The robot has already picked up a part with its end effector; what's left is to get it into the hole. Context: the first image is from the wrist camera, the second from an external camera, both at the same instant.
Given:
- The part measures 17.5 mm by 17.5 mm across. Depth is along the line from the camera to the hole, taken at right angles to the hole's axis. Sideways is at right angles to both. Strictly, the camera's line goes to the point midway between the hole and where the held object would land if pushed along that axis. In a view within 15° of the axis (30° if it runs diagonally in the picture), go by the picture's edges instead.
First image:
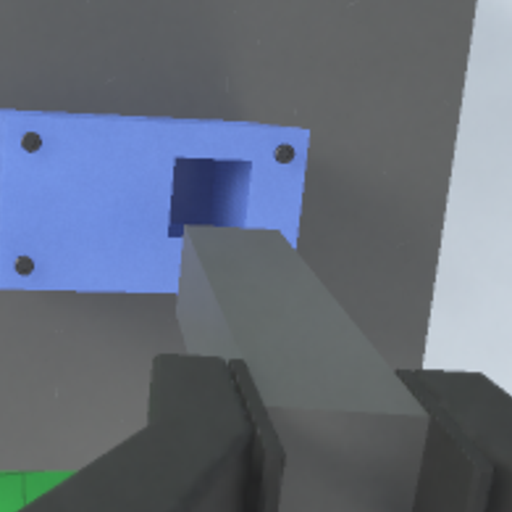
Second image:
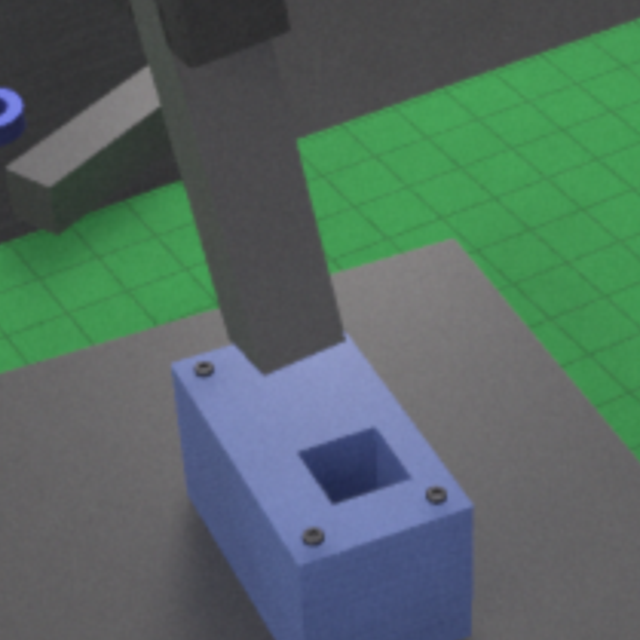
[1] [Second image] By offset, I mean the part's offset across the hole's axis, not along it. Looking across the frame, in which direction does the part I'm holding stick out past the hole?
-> To the left.
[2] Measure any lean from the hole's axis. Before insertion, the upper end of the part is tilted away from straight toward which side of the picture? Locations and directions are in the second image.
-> Left
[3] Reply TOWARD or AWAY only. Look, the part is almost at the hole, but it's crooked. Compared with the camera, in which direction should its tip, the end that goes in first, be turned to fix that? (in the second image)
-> AWAY
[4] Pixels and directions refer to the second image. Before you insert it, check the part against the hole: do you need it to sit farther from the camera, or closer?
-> Closer
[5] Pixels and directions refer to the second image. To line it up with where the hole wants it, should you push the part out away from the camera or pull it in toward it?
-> Pull in
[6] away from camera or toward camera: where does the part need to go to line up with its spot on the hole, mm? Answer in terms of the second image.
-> toward camera, 2.2 mm
